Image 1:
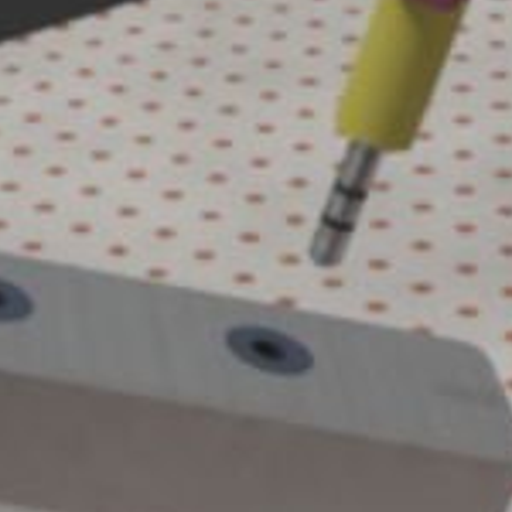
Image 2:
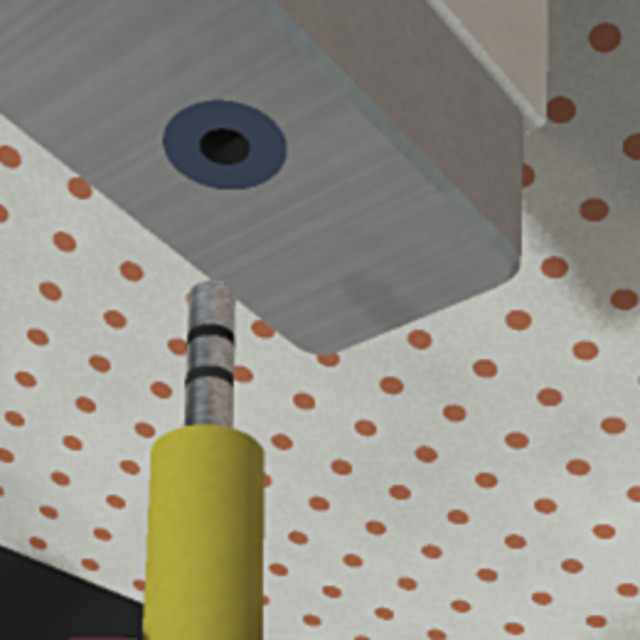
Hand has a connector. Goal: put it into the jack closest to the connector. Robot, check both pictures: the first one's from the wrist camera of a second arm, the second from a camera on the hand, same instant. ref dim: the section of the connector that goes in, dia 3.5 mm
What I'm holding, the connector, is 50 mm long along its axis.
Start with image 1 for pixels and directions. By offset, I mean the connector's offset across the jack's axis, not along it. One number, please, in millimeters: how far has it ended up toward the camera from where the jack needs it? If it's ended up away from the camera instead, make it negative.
+0.8 mm

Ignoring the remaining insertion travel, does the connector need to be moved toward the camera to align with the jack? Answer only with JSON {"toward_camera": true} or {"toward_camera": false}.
{"toward_camera": false}

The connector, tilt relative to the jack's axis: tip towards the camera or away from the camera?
Towards

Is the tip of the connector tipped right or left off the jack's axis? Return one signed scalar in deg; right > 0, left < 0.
-1

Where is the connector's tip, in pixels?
x=322, y=262

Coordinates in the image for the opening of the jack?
x=269, y=350

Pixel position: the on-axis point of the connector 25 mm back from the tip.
x=413, y=25

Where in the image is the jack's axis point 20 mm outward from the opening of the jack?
x=330, y=175

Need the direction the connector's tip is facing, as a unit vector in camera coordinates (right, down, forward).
[-0.28, 0.83, 0.48]

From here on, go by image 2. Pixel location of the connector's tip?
x=212, y=290

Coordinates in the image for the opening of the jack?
x=224, y=146

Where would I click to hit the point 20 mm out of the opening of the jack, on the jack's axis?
x=199, y=371

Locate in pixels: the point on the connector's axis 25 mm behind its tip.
x=203, y=597

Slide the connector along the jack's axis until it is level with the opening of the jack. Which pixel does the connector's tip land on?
x=225, y=167

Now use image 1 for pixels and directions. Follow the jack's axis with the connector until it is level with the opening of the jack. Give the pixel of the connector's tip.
x=287, y=360
